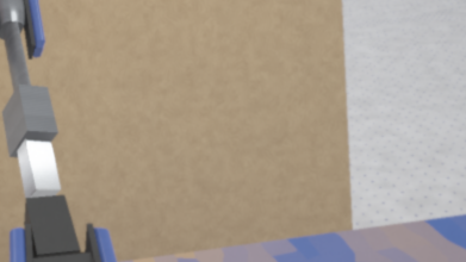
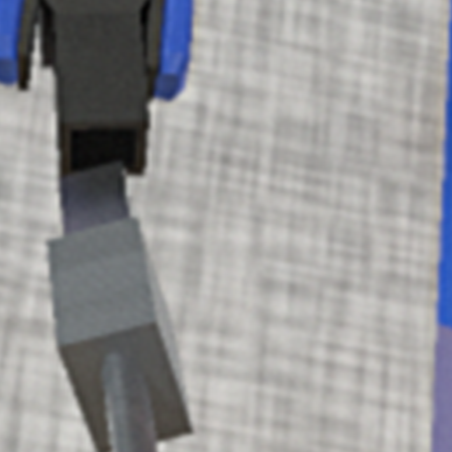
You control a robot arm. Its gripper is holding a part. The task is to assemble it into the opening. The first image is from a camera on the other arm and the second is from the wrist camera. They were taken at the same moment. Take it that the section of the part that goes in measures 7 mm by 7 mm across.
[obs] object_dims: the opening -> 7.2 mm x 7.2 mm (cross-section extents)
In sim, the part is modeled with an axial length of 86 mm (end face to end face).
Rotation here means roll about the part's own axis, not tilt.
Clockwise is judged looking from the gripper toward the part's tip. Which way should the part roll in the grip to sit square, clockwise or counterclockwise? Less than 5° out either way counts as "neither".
Clockwise

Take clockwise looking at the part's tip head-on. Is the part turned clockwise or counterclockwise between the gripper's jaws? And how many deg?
16.1° clockwise

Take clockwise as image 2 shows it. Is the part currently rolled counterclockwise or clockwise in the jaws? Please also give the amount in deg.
16.1° counterclockwise

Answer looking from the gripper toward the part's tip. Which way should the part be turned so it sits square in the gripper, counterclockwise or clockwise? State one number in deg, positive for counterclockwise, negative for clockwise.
-16.1
